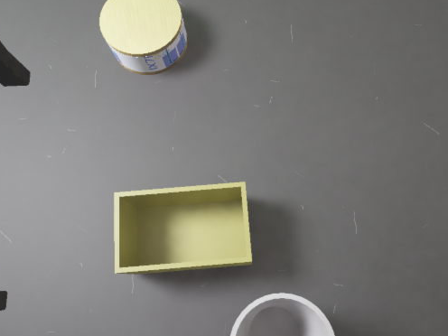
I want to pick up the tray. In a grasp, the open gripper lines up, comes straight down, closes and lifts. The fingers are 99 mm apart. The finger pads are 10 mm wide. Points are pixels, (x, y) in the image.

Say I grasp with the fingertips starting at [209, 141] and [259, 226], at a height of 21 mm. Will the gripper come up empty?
Yes.
